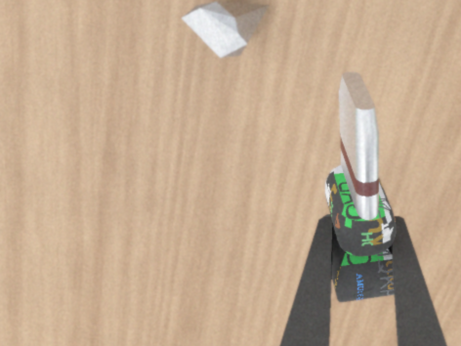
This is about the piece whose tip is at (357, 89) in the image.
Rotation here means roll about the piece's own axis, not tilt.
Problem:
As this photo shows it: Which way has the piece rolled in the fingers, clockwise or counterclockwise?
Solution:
counterclockwise

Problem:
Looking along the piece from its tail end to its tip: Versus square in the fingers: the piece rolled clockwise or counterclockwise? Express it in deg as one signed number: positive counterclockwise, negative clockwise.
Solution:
-11

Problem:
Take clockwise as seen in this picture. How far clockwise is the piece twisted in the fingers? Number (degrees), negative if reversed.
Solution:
-11
